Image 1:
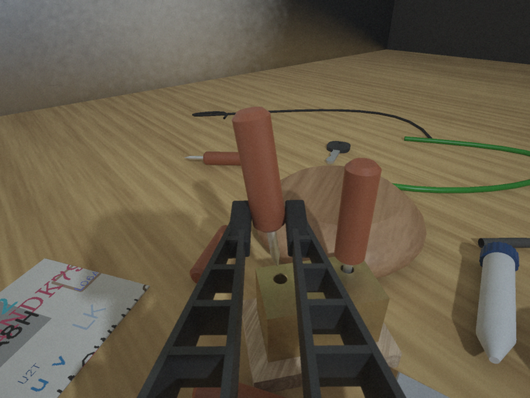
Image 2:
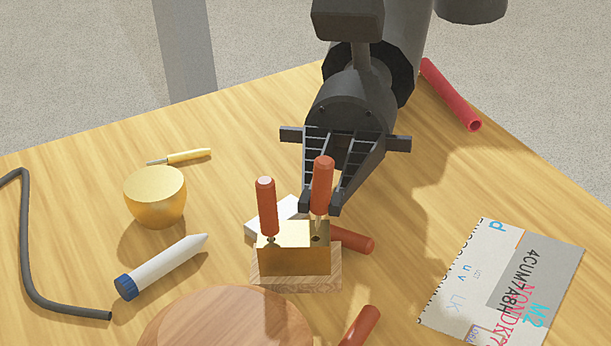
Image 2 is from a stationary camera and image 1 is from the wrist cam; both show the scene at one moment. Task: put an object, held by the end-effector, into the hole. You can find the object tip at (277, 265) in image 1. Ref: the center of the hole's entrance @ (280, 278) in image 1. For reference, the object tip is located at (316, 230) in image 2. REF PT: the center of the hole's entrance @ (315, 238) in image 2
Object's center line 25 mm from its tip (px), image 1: (267, 212)
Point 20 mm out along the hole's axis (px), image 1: (280, 240)
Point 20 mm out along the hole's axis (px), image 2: (314, 215)
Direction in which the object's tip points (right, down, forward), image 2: [-0.06, 0.73, 0.68]
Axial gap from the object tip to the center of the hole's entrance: 0.0069 m
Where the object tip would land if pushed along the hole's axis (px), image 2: (317, 238)
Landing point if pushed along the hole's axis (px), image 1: (277, 278)

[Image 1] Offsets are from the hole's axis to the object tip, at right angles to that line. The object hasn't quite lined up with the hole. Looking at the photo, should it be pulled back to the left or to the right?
It should be pulled back to the right.

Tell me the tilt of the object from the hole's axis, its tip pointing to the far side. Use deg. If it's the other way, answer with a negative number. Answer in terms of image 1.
-4

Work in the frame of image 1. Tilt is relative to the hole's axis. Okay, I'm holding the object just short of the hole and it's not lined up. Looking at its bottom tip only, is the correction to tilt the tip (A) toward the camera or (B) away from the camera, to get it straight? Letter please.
B

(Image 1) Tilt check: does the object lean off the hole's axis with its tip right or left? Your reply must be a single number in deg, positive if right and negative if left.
+8

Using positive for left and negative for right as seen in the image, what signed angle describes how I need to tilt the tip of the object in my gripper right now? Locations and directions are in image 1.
8°
